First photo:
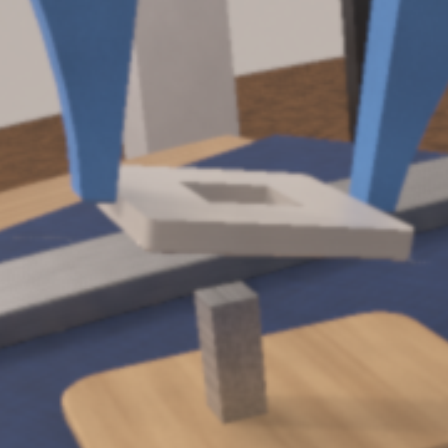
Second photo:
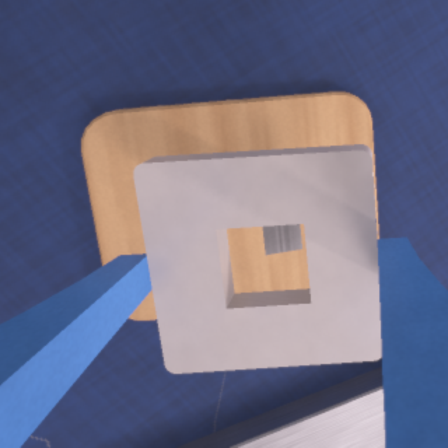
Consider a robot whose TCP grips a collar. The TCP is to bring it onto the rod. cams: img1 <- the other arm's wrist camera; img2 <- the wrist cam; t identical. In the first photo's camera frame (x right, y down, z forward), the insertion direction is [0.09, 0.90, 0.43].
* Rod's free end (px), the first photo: (226,293)
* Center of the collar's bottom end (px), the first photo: (236,222)
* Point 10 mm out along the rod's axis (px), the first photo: (220,239)
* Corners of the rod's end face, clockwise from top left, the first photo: (194,291), (240,281), (258,296), (210,306)
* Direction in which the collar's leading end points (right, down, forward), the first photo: [-0.11, 0.93, 0.36]
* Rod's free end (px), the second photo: (282,235)
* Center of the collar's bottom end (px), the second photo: (270,253)
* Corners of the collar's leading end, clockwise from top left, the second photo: (146,156), (371,143), (383,342), (177,355)
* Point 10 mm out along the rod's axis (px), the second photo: (282,255)
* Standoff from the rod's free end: 13 mm
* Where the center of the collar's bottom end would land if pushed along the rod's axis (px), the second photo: (271,226)
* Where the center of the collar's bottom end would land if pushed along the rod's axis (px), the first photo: (243,295)

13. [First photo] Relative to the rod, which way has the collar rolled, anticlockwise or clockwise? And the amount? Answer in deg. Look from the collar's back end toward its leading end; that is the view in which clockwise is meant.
0.0 deg

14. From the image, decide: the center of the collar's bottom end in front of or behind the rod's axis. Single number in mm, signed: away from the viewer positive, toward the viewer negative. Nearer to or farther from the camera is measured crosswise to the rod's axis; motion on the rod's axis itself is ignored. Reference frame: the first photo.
-2

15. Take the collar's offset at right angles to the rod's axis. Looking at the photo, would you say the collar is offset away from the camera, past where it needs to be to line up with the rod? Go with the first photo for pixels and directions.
No

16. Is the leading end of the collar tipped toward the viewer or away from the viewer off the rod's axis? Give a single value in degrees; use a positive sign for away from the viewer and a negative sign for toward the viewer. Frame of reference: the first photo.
-4.1

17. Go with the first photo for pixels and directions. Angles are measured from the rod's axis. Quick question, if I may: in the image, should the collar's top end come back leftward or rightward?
It should come back 11.8° leftward.

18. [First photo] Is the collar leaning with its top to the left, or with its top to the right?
Top to the right
